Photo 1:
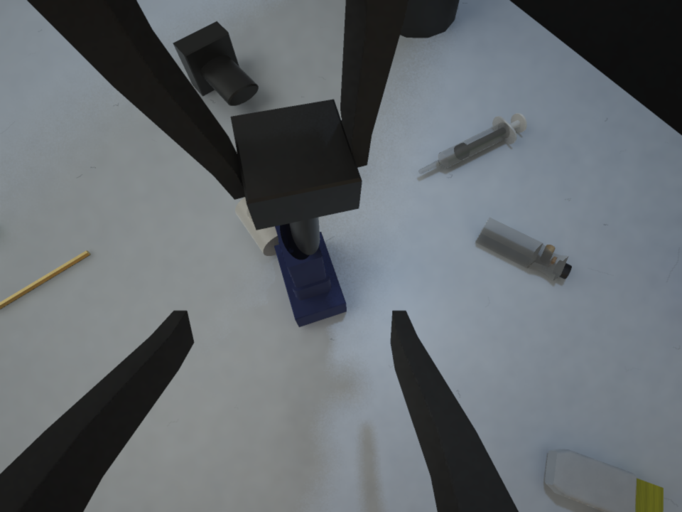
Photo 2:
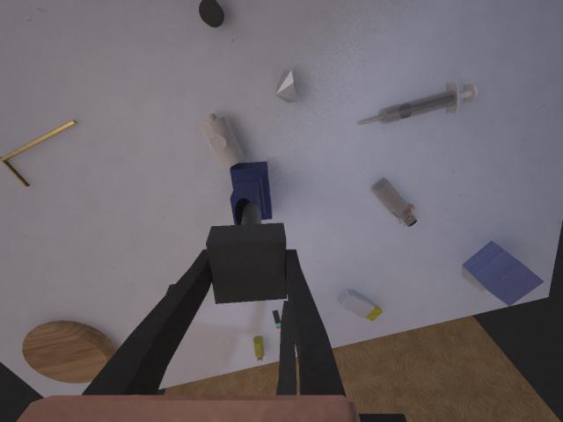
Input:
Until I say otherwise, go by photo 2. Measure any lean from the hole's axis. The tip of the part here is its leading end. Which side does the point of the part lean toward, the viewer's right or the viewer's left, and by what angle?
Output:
The viewer's left, 3°

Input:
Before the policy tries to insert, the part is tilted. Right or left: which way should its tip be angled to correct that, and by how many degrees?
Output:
Right, 3 degrees

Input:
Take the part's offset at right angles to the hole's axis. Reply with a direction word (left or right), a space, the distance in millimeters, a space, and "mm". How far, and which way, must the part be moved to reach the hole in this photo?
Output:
left 5.3 mm

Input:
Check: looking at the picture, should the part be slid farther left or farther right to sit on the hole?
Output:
Farther left

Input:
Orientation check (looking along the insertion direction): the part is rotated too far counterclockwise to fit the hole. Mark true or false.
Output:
False

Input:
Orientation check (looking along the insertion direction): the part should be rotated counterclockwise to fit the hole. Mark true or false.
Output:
True
